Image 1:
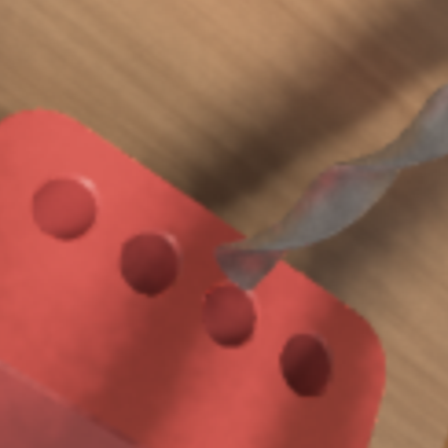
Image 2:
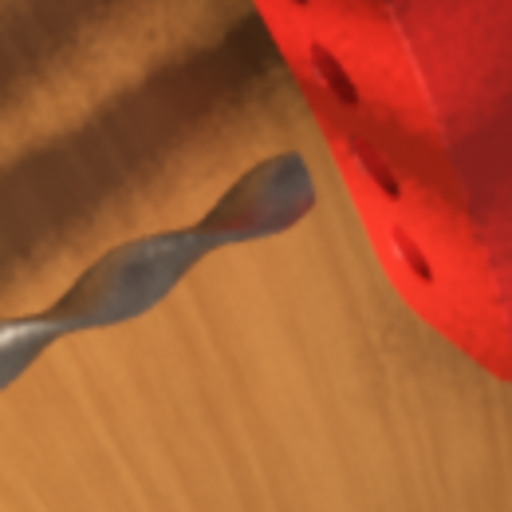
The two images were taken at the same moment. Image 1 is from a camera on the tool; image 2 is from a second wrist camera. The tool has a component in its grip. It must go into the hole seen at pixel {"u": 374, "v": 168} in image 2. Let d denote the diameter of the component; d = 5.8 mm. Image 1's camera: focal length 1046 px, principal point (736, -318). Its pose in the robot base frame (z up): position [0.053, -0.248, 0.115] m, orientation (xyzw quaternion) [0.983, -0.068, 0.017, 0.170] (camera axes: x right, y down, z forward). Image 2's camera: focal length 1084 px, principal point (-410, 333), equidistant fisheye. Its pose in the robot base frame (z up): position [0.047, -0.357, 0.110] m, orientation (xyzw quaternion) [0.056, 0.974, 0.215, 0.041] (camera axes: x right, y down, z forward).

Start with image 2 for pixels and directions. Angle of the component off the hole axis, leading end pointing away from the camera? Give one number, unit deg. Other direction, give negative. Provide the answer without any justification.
0

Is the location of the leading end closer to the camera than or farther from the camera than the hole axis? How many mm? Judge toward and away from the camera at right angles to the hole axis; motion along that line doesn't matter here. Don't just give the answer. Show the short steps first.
Image 2: leading end at (305, 177), hole at (374, 168)
Image 1: leading end at (234, 268), hole at (152, 261)
Let g be the gap along the axis, d the offset away from image 2's camera, and s the offset downward in image 2
s ≈ -3.2 mm
In image 2 it looks 5.2 mm out along the axis: 0.94 g + 0.33 d + 0.01 s = 5.2
In image 1 it looks 5.8 mm across the axis (down is positive): -0.82 d - 0.57 s = 5.8
Solving: g = 7.3 mm, d = -4.8 mm
=> 4.8 mm closer

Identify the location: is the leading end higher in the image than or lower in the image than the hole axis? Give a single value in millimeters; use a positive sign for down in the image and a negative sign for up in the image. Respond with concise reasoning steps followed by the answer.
Leading end at (305, 177), hole at (374, 168)
Gap along the axis ≈ 7.3 mm
Pushed straight in, it lands at (365, 126)
Its miss has a component of 38.1 px up in the image
Scale that way ≈ 11.82 px/mm
Offset = 38.1 / 11.82 = 3.2 mm
=> -3.2

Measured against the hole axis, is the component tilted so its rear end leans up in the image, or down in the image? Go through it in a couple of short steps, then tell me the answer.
Leading end at (305, 177)
20 mm back along its center line: (105, 294)
If it were straight, that would be at (122, 322)
The difference has a component of 32.7 px up in the image
At about 12.23 px/mm, that's 32.7 / 12.23 = 2.7 mm
Its rear end leans asin(2.7 / 20) = 8° that way, so its leading end points down in the image
=> up
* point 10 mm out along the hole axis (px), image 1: (217, 206)
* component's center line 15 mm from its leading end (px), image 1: (353, 185)
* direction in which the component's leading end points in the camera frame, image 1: [-0.81, 0.59, 0.08]
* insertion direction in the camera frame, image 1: [-0.75, 0.64, 0.18]
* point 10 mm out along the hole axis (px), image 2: (293, 236)
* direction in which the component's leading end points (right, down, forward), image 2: [0.81, -0.47, -0.36]
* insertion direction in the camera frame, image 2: [0.75, -0.58, -0.32]
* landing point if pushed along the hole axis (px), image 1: (186, 308)

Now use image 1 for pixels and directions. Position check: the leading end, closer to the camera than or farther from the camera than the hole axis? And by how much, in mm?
0.1 mm farther

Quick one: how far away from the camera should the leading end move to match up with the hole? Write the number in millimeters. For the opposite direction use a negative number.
-0.1

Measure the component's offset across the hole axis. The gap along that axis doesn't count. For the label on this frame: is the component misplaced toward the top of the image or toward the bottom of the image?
Bottom

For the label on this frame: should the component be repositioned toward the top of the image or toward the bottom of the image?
Top
